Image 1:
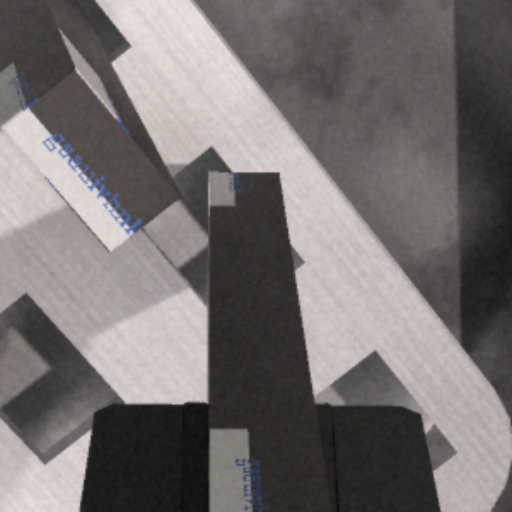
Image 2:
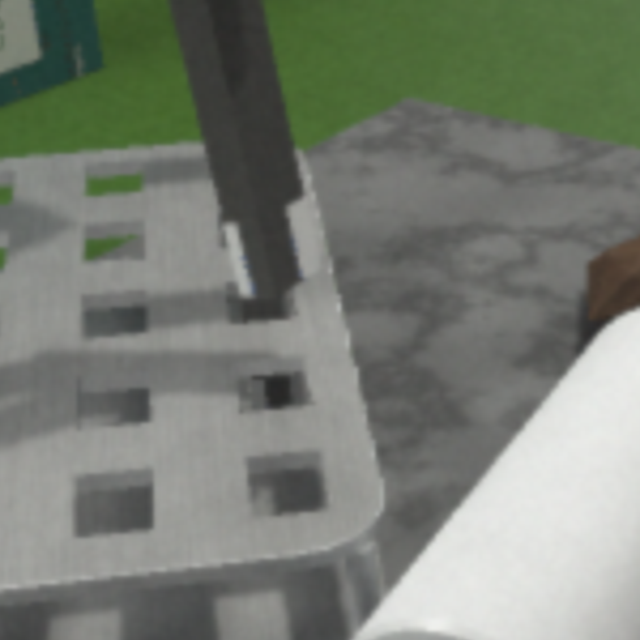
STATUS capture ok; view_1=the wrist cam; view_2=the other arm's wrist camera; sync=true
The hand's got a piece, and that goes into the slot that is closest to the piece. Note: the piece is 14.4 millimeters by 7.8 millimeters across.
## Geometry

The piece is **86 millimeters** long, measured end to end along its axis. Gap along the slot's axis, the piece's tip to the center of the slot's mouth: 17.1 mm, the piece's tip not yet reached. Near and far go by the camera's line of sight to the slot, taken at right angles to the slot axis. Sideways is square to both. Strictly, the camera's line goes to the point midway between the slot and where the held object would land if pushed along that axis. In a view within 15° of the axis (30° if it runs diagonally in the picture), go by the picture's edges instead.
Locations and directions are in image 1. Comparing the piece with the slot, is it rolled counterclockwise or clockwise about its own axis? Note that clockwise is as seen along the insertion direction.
Clockwise
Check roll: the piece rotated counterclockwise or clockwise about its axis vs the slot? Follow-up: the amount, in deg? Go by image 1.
Clockwise, 38 deg
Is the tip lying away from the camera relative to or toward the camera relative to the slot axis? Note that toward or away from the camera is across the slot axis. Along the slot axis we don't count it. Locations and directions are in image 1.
Toward
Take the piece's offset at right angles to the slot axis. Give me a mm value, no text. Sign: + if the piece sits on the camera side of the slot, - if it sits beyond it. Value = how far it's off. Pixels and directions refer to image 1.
5.7
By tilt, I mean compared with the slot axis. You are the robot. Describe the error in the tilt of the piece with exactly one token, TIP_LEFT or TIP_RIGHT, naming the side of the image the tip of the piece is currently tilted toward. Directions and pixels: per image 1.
TIP_RIGHT
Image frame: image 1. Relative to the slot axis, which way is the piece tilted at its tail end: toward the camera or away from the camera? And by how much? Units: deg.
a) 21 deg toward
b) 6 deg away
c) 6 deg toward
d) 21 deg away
c
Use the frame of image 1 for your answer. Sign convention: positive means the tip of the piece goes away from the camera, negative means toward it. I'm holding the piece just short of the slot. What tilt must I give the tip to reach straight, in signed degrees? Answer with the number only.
-6
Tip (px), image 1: (242, 234)
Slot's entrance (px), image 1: (217, 238)
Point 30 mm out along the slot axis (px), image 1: (268, 329)
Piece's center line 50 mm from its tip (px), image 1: (254, 409)
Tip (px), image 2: (281, 283)
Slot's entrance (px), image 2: (272, 383)
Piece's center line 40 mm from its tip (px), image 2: (229, 57)
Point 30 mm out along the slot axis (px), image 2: (255, 229)
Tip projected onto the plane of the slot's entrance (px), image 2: (290, 368)
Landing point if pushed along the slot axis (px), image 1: (215, 188)
